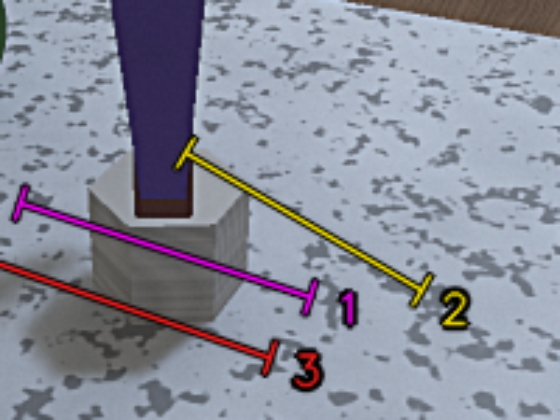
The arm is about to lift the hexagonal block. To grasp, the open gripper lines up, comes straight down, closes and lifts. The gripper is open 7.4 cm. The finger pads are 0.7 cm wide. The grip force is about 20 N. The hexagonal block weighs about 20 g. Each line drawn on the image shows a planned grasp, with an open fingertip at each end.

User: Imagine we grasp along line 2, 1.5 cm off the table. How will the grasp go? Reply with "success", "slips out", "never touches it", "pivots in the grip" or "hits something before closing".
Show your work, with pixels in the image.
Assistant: Open fingertips: (185, 152) and (421, 290)
Way in: clear.
Between the pads: nothing. They close 0.4 cm to the side of it.
Answer: never touches it
